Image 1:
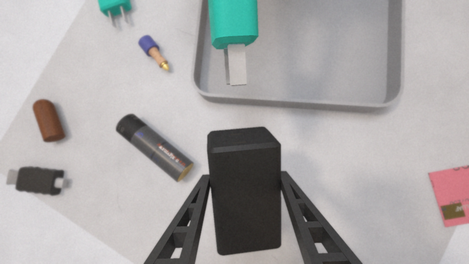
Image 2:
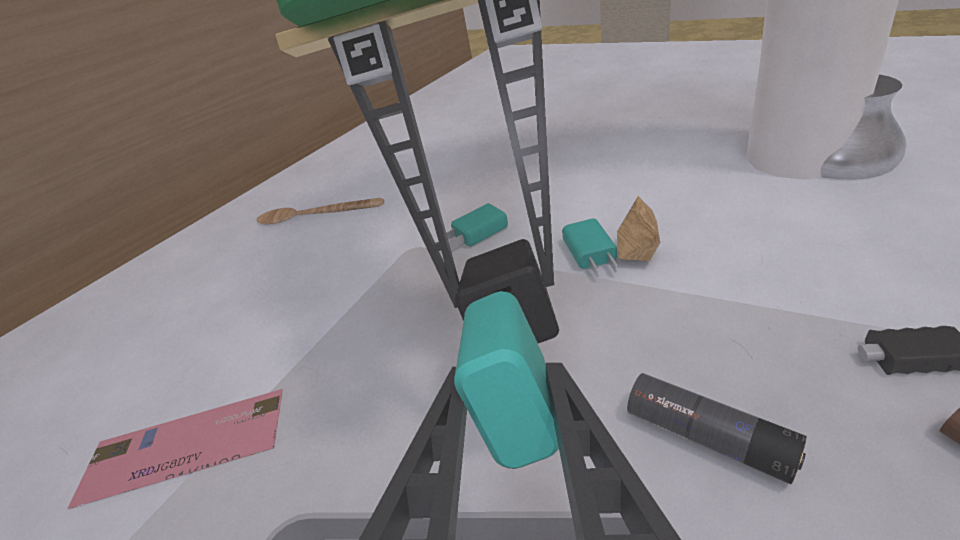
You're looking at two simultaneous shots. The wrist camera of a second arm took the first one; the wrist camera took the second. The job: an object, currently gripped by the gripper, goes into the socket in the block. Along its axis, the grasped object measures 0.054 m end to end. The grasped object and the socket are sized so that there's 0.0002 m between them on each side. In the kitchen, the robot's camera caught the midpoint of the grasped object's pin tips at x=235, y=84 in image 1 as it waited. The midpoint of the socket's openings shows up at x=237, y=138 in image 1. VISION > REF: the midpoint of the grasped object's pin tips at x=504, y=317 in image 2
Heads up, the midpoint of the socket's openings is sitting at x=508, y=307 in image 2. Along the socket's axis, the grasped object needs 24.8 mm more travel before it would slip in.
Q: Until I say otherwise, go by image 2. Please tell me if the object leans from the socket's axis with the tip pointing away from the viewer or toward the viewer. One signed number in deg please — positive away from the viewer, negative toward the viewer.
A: -2.1
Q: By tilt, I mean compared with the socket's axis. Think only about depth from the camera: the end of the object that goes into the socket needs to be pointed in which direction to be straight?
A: Away from the camera
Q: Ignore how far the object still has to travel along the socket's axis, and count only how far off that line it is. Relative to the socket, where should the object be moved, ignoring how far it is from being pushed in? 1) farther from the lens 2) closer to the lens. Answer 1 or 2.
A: 1
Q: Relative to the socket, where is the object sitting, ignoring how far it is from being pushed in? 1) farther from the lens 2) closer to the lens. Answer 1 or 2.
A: 2
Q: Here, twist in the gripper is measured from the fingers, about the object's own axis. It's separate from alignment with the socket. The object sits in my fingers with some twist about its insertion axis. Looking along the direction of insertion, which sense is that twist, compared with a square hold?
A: Counterclockwise
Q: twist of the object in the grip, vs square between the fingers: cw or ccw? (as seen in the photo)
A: ccw
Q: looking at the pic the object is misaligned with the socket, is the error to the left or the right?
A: to the left
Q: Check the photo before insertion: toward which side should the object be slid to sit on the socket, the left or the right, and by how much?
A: The right, 1.6 mm
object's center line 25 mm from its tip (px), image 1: x=231, y=18
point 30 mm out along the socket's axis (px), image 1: x=233, y=71
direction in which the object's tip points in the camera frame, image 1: [0.06, 0.97, 0.25]
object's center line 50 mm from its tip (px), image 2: x=508, y=405
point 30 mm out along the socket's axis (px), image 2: x=510, y=338
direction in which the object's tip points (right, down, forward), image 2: [0.03, -0.28, 0.96]
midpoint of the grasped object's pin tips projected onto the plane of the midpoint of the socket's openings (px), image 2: x=503, y=293
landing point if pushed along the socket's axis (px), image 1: x=239, y=141
